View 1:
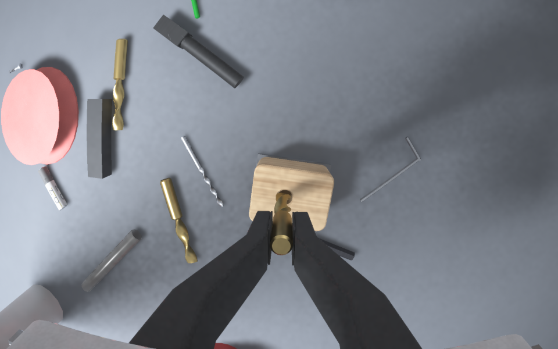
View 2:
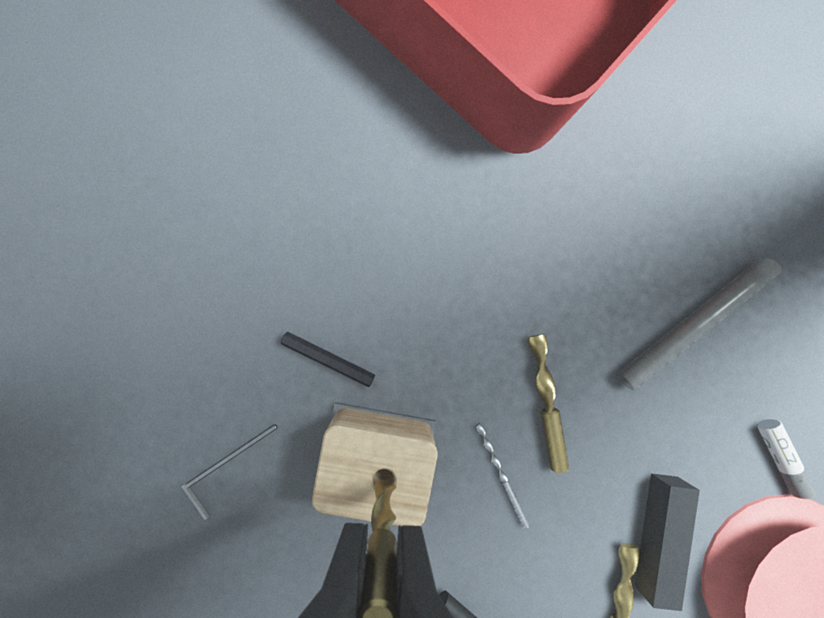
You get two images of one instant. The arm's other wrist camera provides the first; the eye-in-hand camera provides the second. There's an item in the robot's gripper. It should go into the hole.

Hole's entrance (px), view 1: (284, 197)
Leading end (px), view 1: (283, 196)
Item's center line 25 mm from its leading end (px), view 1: (282, 208)
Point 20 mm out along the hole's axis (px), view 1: (284, 207)
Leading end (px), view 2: (385, 485)
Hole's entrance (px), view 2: (383, 480)
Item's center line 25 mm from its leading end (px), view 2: (383, 515)
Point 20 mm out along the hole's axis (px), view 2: (382, 503)
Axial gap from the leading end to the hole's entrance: 1.3 mm
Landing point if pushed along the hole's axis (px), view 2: (385, 483)
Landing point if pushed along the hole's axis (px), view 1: (283, 195)
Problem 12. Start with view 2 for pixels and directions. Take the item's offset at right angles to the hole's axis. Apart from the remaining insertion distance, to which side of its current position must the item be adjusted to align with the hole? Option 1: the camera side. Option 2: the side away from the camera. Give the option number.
1
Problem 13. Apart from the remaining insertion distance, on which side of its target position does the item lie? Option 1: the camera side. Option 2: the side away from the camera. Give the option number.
2
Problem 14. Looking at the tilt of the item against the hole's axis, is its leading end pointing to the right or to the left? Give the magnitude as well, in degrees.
0 deg
